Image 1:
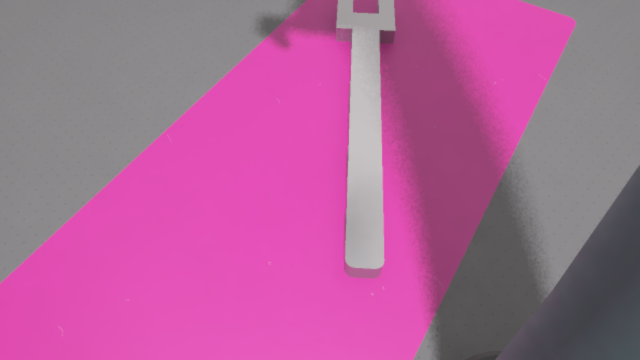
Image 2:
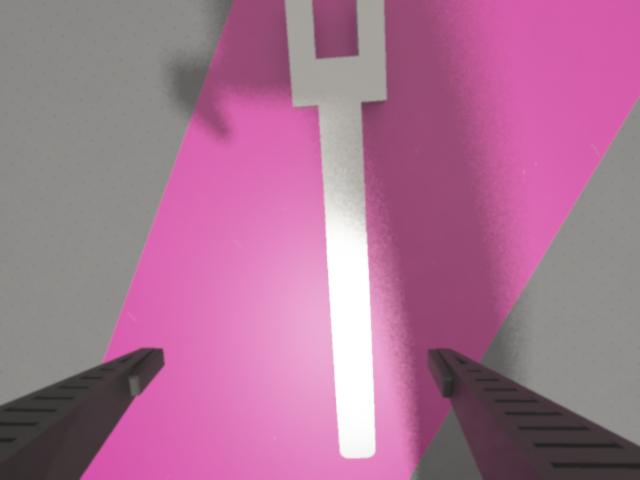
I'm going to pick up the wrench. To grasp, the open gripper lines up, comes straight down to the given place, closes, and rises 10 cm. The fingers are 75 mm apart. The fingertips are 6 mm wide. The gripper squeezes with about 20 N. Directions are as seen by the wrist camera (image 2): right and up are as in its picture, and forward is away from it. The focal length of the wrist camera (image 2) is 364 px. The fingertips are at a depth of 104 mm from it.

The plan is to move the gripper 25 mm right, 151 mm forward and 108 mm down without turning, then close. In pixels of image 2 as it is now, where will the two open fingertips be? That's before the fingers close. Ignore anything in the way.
(291, 441) and (398, 442)

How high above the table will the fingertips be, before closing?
10 mm

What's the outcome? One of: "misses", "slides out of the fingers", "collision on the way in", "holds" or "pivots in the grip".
pivots in the grip

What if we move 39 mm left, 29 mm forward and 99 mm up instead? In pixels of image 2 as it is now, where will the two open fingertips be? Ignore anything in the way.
(94, 62) and (297, 59)

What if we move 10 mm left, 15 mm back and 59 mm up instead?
(96, 134) and (403, 131)

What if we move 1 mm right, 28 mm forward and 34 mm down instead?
(198, 426) and (405, 427)

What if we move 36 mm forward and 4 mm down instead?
(204, 335) and (399, 336)
